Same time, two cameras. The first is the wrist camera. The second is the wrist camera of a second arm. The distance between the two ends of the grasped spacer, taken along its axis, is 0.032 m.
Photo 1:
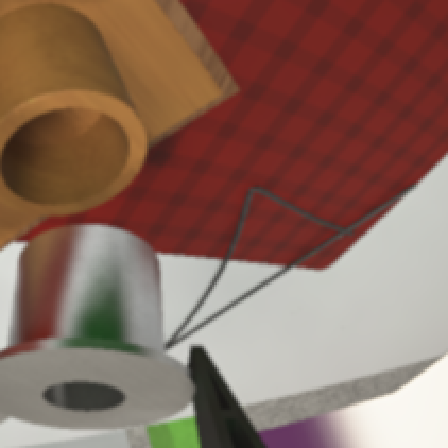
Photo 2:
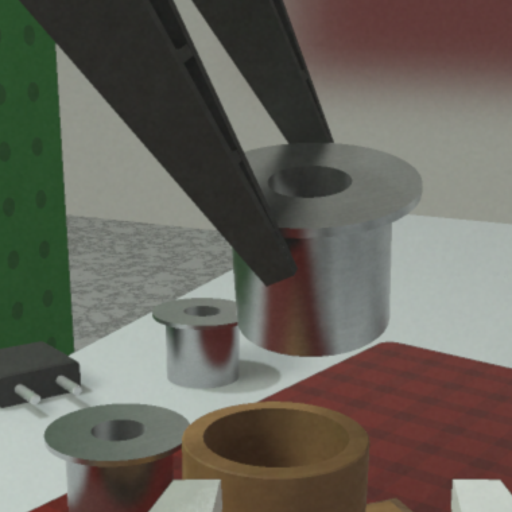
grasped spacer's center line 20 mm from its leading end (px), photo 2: [311, 235]

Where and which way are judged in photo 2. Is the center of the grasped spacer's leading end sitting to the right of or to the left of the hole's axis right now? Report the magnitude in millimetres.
8 mm right

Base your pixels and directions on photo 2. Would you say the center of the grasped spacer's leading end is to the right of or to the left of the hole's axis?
right
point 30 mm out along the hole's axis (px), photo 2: [278, 315]

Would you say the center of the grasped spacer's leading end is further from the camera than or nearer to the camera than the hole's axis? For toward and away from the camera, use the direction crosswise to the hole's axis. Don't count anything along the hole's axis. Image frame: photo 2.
nearer

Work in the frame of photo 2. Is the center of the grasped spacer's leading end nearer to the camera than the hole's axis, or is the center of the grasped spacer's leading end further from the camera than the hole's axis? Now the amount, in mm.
2 mm nearer
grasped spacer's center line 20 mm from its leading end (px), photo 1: [85, 345]
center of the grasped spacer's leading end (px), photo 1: [88, 270]

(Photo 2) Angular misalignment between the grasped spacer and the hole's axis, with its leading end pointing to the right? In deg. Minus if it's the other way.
+3

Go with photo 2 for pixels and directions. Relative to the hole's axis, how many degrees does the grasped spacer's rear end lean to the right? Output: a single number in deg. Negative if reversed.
-3
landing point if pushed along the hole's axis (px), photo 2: [309, 439]
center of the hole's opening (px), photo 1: [65, 160]

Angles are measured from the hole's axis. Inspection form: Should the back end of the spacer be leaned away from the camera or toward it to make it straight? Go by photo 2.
The back end should be leaned 14° away from the camera.

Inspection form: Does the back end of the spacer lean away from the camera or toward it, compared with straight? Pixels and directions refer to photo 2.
The back end leans 14° toward the camera.
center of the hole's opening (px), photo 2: [276, 435]
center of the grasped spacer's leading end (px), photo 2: [313, 316]
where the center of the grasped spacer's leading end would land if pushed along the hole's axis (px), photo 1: [65, 181]

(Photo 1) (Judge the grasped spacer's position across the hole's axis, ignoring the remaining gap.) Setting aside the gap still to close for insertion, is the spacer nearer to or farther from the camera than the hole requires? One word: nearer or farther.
farther

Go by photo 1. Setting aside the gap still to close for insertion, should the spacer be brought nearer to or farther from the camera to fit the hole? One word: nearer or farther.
nearer
